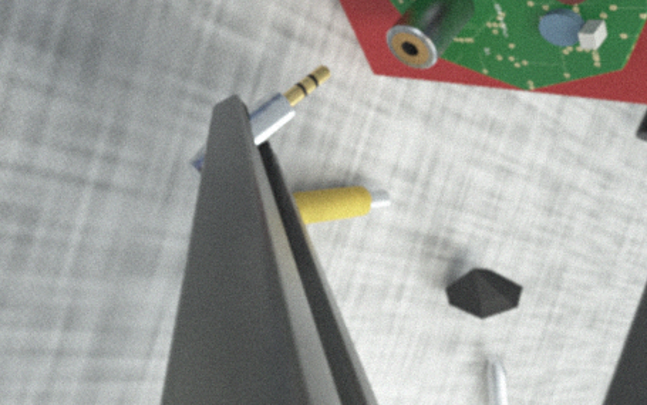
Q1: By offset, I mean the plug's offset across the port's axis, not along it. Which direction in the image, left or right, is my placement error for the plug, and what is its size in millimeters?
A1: Left, 11 mm

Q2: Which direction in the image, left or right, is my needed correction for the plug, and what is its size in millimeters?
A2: Right, 11 mm

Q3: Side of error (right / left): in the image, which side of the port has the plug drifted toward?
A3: Left

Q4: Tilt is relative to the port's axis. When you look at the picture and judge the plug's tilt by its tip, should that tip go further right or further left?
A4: The tip should go further left.

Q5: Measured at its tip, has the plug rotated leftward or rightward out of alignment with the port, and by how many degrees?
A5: Rightward, 10°

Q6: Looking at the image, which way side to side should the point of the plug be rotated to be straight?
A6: Left

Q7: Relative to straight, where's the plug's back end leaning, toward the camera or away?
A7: It's leaning toward the camera.

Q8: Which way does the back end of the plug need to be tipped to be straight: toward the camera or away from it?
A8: The back end needs to be tipped away from the camera.

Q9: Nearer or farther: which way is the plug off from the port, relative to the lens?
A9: Farther
